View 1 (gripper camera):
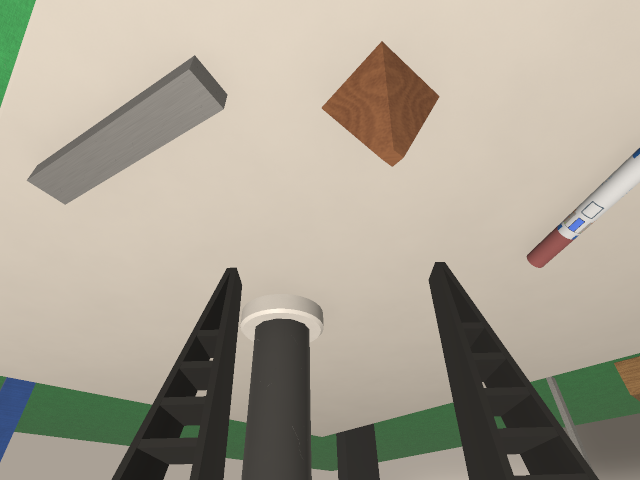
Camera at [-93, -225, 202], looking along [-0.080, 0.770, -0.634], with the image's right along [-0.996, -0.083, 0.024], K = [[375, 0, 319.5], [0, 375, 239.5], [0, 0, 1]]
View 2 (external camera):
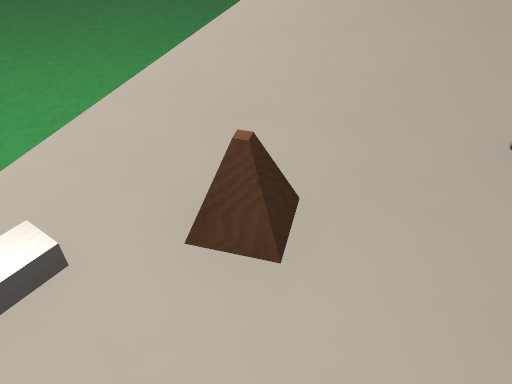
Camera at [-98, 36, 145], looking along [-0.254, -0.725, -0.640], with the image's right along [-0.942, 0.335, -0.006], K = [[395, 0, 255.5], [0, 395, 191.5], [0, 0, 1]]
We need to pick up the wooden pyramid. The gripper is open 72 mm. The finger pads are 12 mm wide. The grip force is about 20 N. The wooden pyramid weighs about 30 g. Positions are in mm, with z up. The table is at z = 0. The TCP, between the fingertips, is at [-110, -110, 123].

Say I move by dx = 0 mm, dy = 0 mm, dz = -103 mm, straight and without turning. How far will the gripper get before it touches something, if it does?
About 71 mm
